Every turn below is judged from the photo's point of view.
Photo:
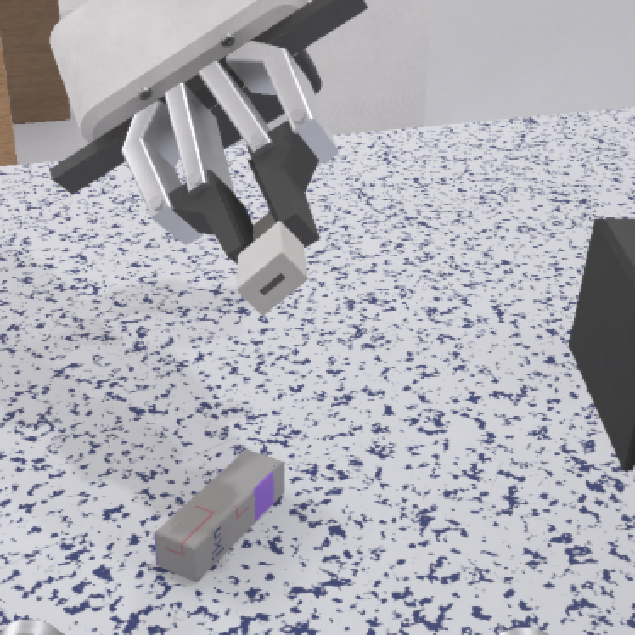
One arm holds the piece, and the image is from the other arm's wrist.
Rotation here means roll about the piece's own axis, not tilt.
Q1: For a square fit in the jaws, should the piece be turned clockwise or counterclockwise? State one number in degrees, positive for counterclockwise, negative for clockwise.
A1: -10
